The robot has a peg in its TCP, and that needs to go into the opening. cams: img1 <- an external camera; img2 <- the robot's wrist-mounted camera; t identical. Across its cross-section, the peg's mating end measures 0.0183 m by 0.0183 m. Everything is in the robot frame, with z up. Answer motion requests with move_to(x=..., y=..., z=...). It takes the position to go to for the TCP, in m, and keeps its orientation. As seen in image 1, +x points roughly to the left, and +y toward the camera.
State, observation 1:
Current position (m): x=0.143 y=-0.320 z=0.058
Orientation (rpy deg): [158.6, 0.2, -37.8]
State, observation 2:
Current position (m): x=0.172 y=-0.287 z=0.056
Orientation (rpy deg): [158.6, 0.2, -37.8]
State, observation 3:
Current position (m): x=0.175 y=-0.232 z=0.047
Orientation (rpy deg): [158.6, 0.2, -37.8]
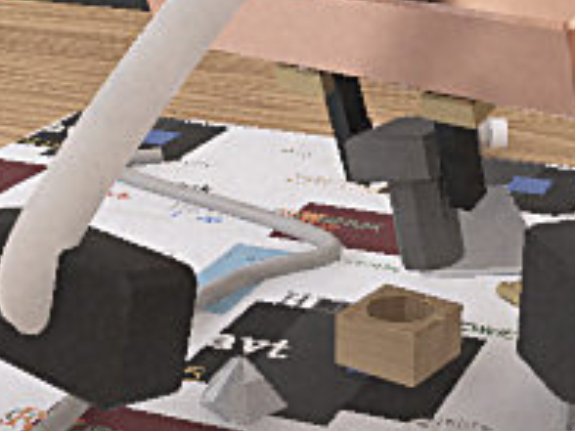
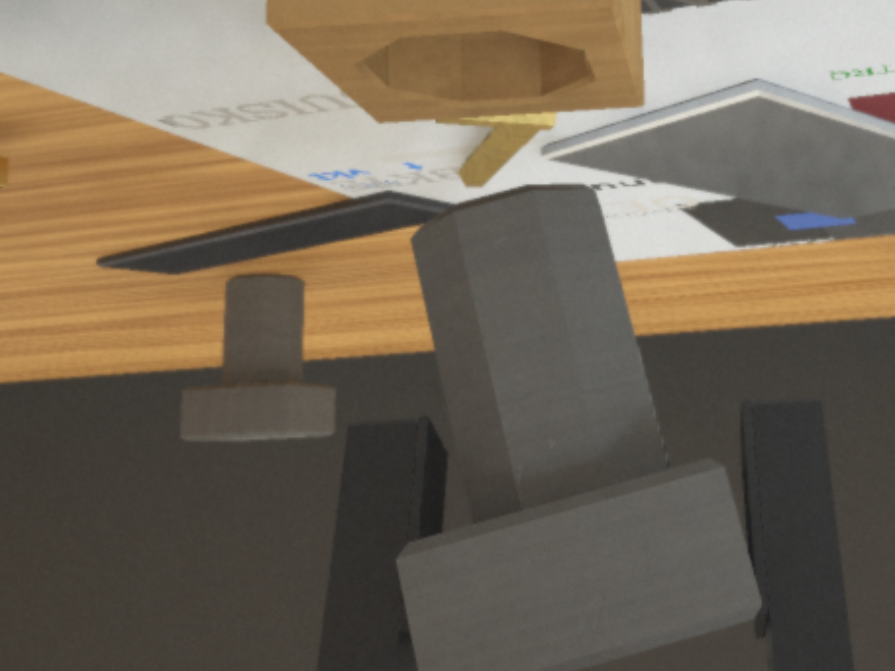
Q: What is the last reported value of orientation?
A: [158.6, 0.2, -37.8]
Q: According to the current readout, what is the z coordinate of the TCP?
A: 0.047 m
